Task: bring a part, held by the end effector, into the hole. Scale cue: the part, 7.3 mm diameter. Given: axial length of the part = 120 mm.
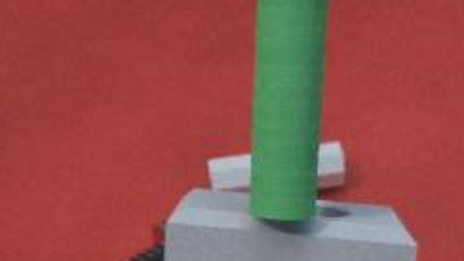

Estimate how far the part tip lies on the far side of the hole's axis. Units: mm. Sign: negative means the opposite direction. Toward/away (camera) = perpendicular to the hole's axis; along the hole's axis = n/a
-6.7
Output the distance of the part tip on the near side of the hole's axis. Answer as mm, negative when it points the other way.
6.7
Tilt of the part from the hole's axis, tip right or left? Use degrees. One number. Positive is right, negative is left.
2.8
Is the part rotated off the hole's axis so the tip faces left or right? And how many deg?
right, 2.8 degrees
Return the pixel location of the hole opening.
x=318, y=209
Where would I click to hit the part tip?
x=282, y=213
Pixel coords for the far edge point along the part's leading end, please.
x=283, y=208
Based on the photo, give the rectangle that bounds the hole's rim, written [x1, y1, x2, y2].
[286, 202, 350, 216]
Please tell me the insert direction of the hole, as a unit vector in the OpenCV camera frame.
[-0.09, 0.96, 0.27]
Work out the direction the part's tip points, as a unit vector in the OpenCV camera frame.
[-0.04, 0.97, 0.25]
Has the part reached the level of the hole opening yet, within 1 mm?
yes
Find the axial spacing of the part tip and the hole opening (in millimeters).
0.3 mm
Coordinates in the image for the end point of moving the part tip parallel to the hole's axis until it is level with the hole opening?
x=281, y=216
